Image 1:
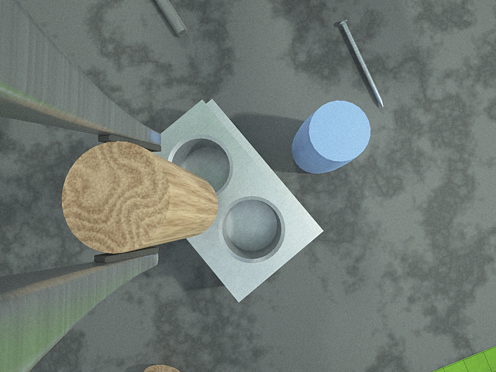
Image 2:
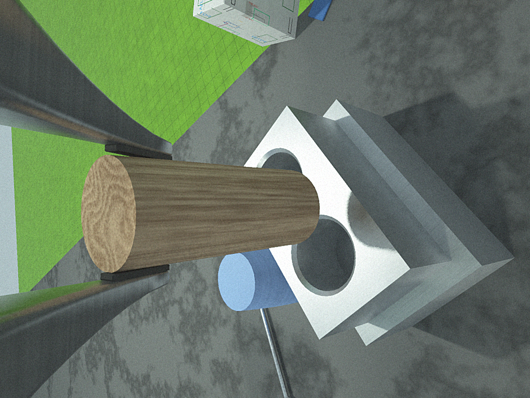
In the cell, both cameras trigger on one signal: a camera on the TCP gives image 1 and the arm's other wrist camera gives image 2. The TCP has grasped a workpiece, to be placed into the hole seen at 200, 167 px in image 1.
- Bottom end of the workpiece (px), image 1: [187, 205]
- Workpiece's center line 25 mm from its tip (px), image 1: [172, 203]
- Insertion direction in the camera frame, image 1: [0.01, 0.04, 1.00]
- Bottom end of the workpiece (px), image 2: [288, 207]
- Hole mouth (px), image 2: [320, 254]
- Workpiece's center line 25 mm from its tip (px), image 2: [246, 208]
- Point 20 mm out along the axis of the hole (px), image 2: [291, 257]
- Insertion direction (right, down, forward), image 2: [0.72, 0.04, 0.69]
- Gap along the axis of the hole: 24.8 mm
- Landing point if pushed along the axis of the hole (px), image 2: [325, 208]
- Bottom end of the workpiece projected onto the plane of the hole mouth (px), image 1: [195, 204]

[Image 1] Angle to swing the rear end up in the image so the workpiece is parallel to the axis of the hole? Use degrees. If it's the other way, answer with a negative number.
-3

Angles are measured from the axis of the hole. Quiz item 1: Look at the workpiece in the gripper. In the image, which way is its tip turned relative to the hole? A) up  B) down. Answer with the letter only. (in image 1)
B

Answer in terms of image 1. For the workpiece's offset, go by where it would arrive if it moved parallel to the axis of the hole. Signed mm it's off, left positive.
2.7 mm

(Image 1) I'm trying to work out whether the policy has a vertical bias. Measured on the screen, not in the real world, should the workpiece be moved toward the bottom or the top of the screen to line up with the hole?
Top

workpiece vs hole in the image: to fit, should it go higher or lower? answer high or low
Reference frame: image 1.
high

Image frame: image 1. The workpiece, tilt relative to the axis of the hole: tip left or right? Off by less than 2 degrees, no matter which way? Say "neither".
Right

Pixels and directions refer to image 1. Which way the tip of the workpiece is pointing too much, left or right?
It points too much to the right.

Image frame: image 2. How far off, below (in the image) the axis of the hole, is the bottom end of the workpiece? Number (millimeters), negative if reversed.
-21.0

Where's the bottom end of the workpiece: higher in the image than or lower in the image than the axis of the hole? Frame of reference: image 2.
Higher
